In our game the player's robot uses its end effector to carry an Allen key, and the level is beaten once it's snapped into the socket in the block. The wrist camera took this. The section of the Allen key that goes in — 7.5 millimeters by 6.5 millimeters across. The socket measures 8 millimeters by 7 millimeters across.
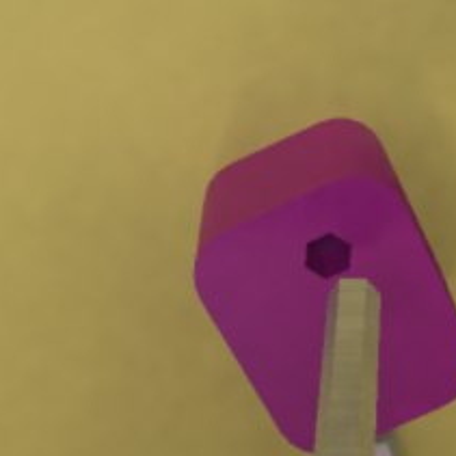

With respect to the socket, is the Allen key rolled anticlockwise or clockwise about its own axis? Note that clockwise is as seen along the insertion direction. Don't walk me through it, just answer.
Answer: Clockwise
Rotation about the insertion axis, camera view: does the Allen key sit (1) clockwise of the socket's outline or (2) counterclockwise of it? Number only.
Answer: 1
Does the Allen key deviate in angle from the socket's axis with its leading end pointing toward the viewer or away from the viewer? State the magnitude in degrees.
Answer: 19.3° toward
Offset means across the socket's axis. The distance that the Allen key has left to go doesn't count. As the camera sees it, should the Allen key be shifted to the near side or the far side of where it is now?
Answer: the near side
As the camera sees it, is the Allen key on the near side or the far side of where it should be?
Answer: the far side
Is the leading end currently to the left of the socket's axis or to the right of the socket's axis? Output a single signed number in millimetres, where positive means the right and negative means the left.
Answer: 3
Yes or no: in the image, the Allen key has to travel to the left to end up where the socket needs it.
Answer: Yes
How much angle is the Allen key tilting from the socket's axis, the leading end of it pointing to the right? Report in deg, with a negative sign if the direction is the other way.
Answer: 10.4
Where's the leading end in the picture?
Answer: (354, 292)
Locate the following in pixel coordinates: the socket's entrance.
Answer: (328, 256)
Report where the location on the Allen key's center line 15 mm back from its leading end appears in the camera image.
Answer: (349, 375)
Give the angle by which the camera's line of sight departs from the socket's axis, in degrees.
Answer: 24.8
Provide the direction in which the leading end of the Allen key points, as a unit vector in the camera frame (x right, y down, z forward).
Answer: [0.02, -0.68, 0.73]
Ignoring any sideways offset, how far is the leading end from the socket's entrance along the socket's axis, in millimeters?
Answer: 11 mm
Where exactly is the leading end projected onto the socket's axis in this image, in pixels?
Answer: (333, 289)
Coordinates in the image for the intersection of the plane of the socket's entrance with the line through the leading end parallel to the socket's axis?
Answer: (347, 259)
